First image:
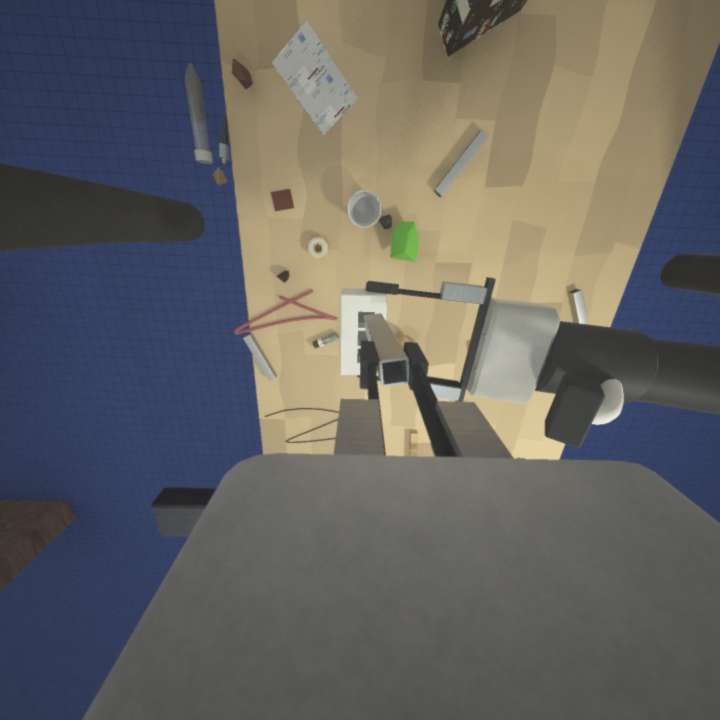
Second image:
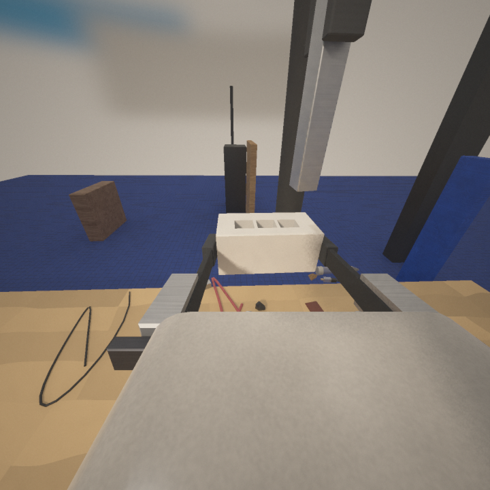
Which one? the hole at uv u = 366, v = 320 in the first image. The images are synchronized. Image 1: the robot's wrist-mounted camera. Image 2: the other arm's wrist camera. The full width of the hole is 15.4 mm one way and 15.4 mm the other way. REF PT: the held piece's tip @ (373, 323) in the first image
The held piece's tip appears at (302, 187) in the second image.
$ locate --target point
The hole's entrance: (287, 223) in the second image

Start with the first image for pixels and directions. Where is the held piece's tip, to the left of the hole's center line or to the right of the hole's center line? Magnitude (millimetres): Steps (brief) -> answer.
Tip at (373, 323), hole at (366, 320)
Gap along the axis ≈ 30.5 mm
Pushed straight in, it lands at (372, 314)
Its miss has a component of 5.9 px to the right
Scale that way ≈ 1.08 px/mm
Offset = 5.9 / 1.08 = 5.5 mm
So: 5.5 mm right

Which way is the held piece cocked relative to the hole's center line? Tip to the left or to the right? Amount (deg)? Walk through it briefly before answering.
Tip at (373, 323)
50 mm back along its center line: (382, 342)
If it were straight, that would be at (376, 342)
The difference has a component of 5.4 px to the right
At about 1.5 px/mm, that's 5.4 / 1.5 = 3.6 mm
Its back end leans asin(3.6 / 50) = 4° that way, so its tip points to the left
So: 4° left

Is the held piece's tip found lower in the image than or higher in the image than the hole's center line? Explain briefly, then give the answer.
Tip at (373, 323), hole at (366, 320)
Gap along the axis ≈ 30.5 mm
Pushed straight in, it lands at (372, 314)
Its miss has a component of 5.7 px toward the top of the picture
Scale that way ≈ 1.05 px/mm
Offset = 5.7 / 1.05 = 5.4 mm
So: Higher

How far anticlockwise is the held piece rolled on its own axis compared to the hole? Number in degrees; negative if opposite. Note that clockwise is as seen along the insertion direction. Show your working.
Across its tip, its midline runs from (364, 324) to (382, 321)
Matched to the hole, that would run from (364, 322) to (382, 323)
So it's rolled about 8° anticlockwise
So: 8
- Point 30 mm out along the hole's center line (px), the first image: (366, 329)
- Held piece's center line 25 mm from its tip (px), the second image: (309, 149)
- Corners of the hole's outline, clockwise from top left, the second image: (276, 219), (294, 219), (300, 227), (280, 227)
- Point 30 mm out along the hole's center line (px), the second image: (292, 186)
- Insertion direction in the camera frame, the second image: [-0.01, 0.86, 0.51]
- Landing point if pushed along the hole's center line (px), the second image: (296, 226)
